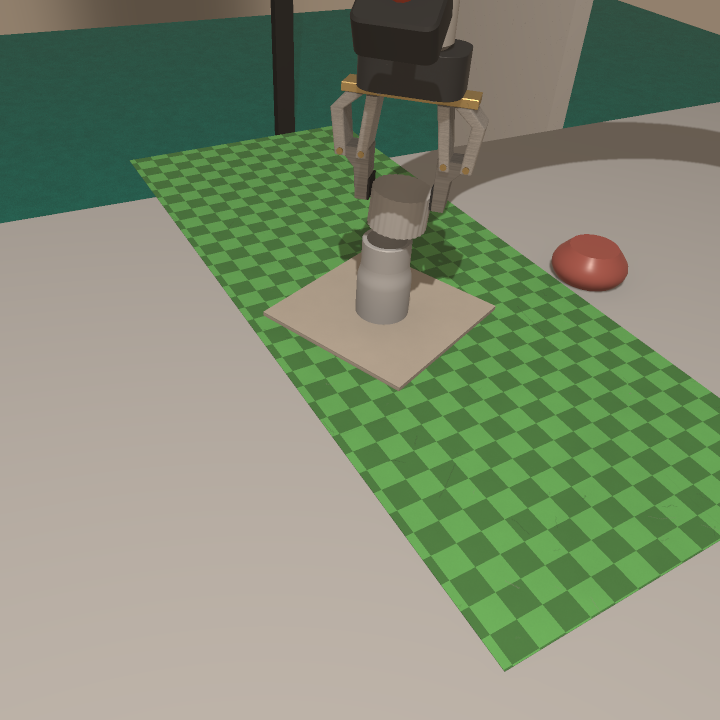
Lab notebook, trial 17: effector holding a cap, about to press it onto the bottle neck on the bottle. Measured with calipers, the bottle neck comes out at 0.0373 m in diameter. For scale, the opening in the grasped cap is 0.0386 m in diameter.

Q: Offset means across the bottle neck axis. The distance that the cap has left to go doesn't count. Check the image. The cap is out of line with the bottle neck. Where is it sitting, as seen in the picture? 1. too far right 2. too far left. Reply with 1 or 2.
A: 1

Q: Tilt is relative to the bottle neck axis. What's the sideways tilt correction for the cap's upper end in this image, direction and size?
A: Left, 4°

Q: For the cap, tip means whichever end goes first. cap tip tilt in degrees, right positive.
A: -4

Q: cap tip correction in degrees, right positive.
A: 4
